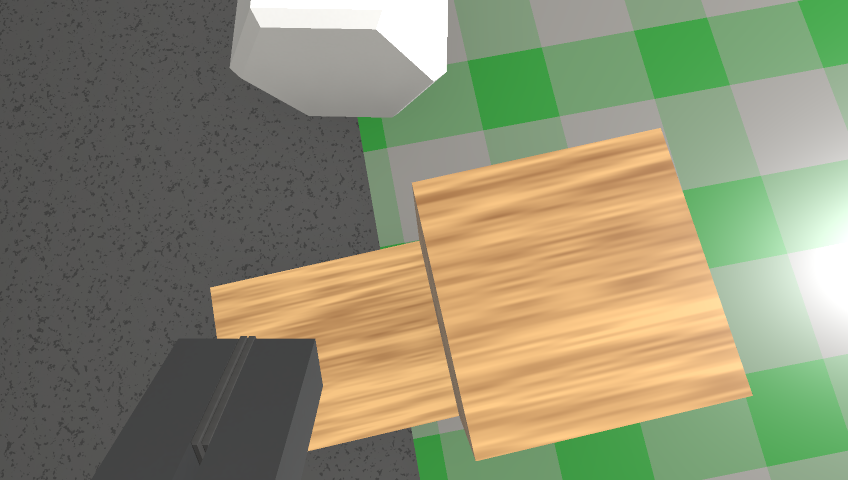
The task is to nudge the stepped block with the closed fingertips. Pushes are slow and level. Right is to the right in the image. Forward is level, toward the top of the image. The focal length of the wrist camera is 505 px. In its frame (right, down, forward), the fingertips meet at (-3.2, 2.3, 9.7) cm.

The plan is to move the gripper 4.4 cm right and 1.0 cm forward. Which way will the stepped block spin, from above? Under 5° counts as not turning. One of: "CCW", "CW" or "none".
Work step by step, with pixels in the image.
The push goes from (254, 359) to (482, 305).
In the image, it goes mostly right.
The center of mass is at (495, 309). Projected to the push's height, it's at (514, 300).
The push's line passes through the center of mass.
Pushing right, through the center of mass, slides it with almost no turn.
Answer: none

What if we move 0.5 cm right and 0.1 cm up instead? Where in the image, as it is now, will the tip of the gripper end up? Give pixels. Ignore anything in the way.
(278, 359)

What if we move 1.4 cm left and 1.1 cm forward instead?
(186, 303)

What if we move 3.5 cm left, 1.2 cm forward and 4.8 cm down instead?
(194, 312)

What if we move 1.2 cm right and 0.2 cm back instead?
(314, 371)

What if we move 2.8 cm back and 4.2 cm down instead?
(302, 465)

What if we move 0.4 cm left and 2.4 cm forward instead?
(240, 236)

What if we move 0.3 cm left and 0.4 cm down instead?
(248, 359)
